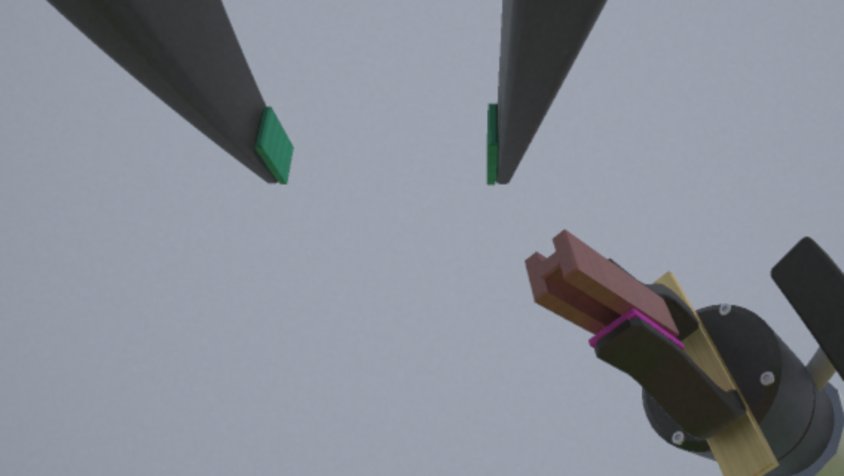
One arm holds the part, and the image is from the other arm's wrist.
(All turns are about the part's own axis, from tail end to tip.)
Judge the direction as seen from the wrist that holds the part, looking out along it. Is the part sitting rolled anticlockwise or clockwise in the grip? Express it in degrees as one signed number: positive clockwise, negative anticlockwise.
-3
